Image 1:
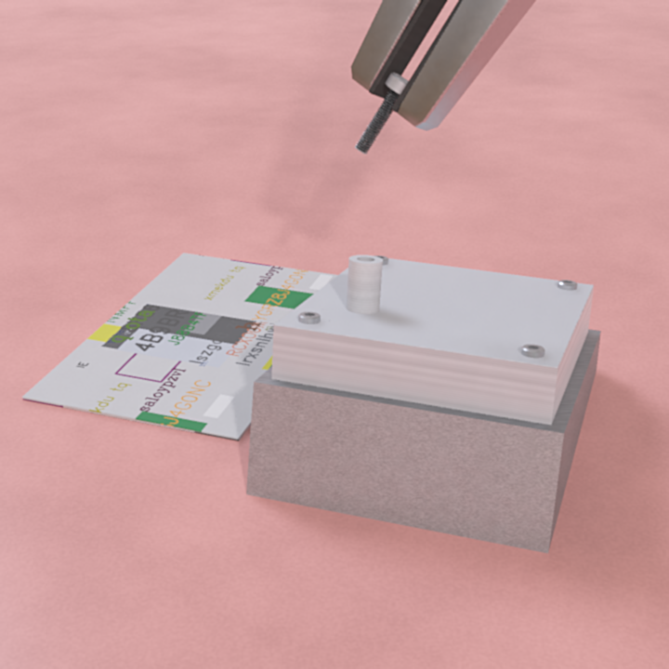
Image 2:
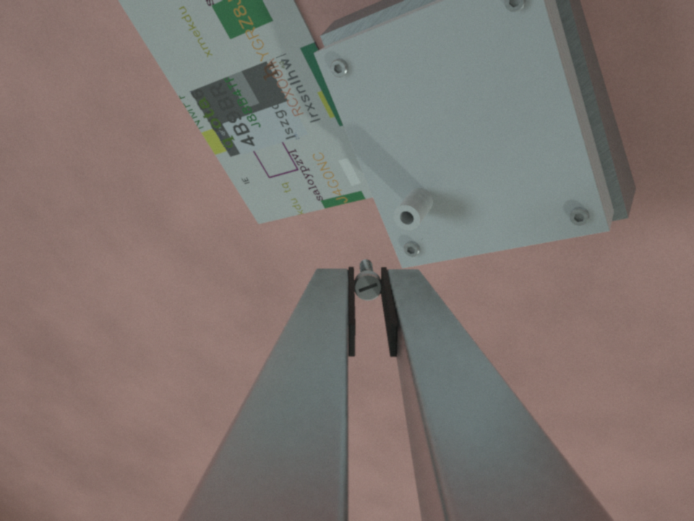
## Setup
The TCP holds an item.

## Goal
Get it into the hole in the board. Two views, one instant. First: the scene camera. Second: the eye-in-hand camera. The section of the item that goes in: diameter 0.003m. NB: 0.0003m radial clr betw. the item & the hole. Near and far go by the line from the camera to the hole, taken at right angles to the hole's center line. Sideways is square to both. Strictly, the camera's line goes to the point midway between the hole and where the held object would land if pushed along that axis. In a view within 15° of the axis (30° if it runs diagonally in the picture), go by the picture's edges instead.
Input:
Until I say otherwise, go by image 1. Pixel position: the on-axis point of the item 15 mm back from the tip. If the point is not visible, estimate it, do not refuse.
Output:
(400, 85)
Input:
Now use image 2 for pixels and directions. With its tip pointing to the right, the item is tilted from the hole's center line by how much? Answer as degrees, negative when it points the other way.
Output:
-11
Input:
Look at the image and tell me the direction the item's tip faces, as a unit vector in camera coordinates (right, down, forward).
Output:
[0.00, -0.27, 0.96]
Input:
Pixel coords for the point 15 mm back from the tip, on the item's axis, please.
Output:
(367, 285)
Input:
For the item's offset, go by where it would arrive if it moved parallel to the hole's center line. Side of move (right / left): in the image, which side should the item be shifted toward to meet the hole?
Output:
Right
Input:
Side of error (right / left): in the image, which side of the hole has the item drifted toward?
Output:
Left
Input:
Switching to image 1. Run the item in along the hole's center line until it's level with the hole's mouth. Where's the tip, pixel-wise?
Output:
(354, 258)
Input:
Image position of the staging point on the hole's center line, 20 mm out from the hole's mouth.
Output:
(372, 162)
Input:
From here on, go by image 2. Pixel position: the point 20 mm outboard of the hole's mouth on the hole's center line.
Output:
(377, 256)
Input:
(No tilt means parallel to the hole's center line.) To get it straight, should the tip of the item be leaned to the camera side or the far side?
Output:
Lean it 26° to the camera side.
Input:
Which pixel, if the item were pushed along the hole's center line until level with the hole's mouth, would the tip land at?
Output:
(399, 222)
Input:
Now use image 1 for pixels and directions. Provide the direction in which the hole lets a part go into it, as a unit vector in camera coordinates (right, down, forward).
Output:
[-0.05, 0.95, 0.31]
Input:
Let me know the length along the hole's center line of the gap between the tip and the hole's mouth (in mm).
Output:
22.1 mm
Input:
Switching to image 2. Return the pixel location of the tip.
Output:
(366, 265)
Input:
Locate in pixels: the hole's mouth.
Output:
(406, 217)
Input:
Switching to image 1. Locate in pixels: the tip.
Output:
(360, 150)
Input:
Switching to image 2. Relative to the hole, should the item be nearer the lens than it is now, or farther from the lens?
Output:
Nearer
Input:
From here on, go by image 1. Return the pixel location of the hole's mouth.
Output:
(365, 259)
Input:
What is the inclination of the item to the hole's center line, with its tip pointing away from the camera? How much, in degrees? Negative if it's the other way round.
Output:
2
